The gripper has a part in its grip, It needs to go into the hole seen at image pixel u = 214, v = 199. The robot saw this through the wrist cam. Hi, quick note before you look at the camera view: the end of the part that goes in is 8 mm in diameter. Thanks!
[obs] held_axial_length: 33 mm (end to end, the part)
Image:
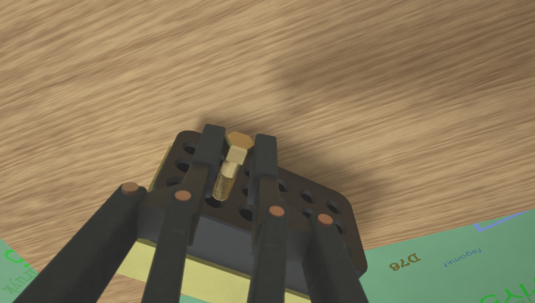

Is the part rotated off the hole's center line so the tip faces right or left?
right
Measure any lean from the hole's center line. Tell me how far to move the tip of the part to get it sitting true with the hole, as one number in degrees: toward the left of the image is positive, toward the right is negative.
6°
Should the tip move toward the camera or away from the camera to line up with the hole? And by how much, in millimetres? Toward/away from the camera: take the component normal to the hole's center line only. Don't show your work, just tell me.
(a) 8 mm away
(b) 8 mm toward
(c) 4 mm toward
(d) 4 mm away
a
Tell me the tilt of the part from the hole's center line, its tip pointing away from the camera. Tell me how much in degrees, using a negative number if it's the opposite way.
4
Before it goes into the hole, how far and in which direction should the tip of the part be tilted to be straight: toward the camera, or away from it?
4° toward the camera
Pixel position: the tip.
[220, 194]
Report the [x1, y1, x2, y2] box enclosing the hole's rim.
[206, 193, 221, 205]
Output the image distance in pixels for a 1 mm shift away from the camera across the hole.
1.3
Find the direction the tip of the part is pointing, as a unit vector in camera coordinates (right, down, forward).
[-0.34, 0.76, 0.55]
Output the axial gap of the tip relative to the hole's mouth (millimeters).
11 mm
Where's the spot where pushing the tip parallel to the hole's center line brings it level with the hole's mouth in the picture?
[211, 210]
